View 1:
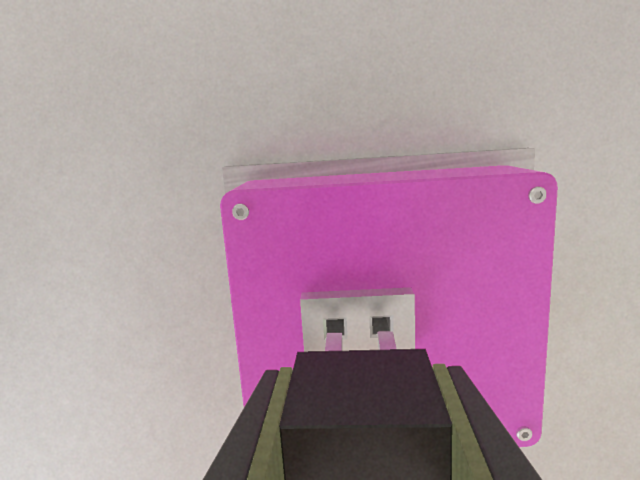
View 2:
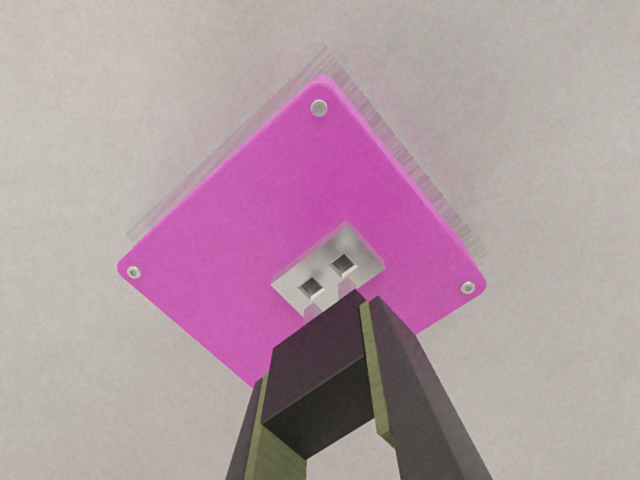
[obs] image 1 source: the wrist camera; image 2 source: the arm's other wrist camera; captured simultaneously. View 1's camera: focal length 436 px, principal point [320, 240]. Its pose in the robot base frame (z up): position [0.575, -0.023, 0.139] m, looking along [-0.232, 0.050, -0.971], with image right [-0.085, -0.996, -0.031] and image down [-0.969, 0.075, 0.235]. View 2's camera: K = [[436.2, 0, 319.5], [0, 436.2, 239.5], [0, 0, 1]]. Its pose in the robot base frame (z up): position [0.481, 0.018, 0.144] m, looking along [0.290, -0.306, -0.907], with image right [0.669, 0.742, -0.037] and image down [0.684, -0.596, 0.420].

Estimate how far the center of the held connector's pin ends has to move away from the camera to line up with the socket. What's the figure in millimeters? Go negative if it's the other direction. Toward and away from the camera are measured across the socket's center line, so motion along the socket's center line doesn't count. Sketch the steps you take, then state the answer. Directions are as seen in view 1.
View 1: tip at [360, 339], socket at [358, 327]
View 2: tip at [330, 297], socket at [327, 276]
Let g be the gap along the axis, d the offset away from view 1's camera, and s the offset to the right in view 1
s ≈ 0.0 mm
In view 1 it looks 2.7 mm out along the axis: 0.43 g + 0.91 d = 2.7
In view 2 it looks 5.5 mm out along the axis: 0.5 g - 0.59 d + 0.63 s = 5.5
Solving: g = 9.3 mm, d = -1.4 mm
=> 1.4

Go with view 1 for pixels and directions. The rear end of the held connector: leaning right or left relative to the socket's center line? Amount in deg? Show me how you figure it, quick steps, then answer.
Tip at [360, 339]
30 mm back along its center line: [363, 419]
If it were straight, that would be at [370, 419]
The difference has a component of 6.3 px left
At about 5.86 px/mm, that's 6.3 / 5.86 = 1.1 mm
Its rear end leans asin(1.1 / 30) = 2° that way, so its tip points right
=> left, 2°

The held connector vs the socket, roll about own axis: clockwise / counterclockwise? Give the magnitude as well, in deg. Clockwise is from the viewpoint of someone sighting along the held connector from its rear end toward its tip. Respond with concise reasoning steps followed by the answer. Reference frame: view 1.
Across its tip, its midline runs from [327, 340] to [393, 338]
Matched to the socket, that would run from [327, 340] to [393, 338]
So it's rolled about 0°
=> 0°
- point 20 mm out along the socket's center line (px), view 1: [363, 368]
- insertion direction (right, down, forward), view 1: [0.03, -0.24, 0.97]
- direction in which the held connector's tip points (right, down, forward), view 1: [0.07, -0.24, 0.97]
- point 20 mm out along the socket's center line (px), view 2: [325, 317]
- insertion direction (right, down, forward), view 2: [0.04, -0.42, 0.91]
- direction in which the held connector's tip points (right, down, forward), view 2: [0.01, -0.40, 0.92]
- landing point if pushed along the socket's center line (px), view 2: [330, 280]
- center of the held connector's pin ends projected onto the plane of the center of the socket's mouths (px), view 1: [357, 322]

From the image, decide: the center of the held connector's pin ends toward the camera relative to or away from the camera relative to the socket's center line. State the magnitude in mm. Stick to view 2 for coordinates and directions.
away, 1.0 mm

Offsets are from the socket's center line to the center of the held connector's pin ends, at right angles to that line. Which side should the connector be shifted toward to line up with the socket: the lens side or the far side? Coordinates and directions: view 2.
the lens side
